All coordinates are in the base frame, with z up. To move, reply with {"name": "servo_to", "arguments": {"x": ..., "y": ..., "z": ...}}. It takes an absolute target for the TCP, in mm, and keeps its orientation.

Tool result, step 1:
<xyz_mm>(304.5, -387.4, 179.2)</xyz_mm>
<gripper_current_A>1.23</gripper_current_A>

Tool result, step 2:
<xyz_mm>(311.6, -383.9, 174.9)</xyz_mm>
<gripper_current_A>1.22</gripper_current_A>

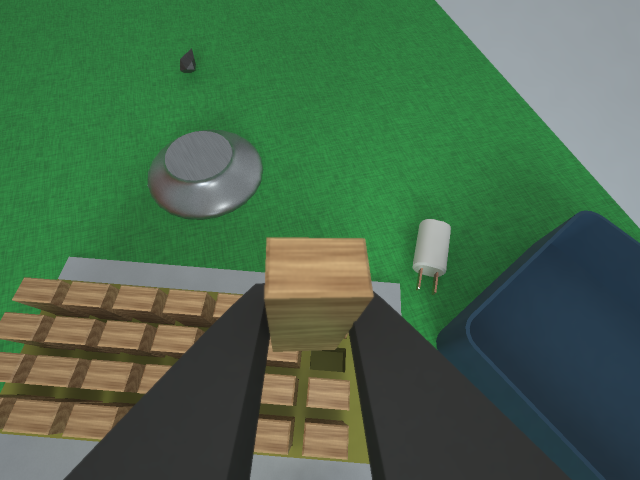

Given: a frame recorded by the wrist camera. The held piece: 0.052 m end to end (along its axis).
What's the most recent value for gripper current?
1.22 A
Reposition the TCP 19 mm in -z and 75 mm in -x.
{"name": "servo_to", "arguments": {"x": 236.6, "y": -383.9, "z": 155.9}}
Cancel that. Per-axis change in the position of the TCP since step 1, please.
(7.1, 3.5, -4.3)
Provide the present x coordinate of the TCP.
311.6 mm
